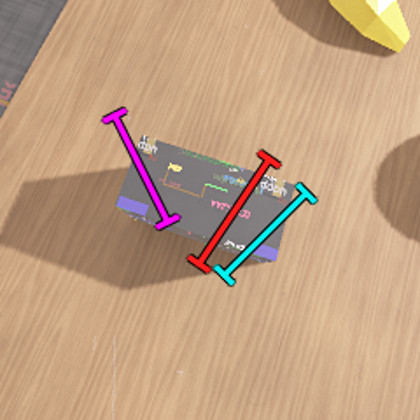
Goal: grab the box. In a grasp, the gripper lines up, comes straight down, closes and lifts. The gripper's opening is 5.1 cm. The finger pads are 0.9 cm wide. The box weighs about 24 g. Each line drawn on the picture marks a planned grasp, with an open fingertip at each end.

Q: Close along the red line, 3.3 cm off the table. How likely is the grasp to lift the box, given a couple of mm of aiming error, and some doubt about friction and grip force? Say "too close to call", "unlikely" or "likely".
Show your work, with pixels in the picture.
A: Open fingertips: [199, 263] and [269, 159]
Way in: clear.
The fingers overlap it by 2.0 cm from their tips.
Width at the pads: 3.2 cm
Once gripped, the pads press on it about 15° from head-on.
Weight: about 24 g
Center of mass: [206, 204], 1.2 cm horizontally from the middle of where it's gripped
The pads can hold that.
Answer: likely
